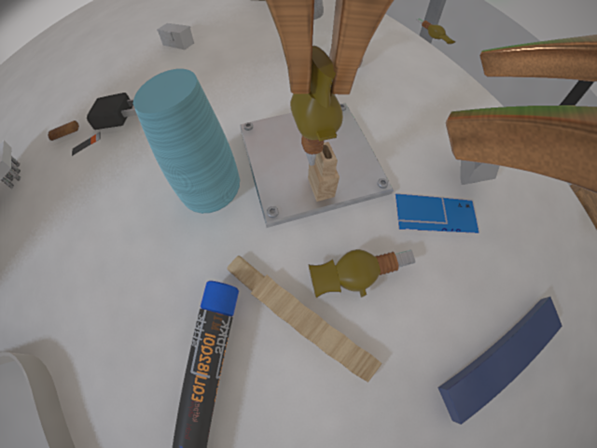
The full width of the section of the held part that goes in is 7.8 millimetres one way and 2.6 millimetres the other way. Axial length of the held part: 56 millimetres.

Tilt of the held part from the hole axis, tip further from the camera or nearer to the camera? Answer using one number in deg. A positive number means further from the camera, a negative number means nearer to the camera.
3
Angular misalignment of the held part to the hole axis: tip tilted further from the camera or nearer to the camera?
Further
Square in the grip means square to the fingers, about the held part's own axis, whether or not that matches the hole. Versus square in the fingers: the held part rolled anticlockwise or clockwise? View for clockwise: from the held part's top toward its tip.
Anticlockwise
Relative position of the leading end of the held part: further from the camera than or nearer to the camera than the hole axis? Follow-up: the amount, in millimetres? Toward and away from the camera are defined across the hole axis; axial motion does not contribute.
5.7 mm nearer
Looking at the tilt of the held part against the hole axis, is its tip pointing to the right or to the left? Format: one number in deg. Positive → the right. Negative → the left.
-2
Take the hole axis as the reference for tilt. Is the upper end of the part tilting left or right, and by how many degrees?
Right, 2 degrees
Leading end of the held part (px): (310, 159)
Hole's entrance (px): (326, 151)
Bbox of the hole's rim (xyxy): [320, 144, 332, 159]
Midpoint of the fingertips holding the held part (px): (319, 83)
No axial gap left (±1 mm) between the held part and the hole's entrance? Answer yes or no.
Yes
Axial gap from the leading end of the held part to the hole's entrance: 0.3 mm
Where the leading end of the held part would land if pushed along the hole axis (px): (310, 159)
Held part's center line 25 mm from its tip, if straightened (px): (312, 121)
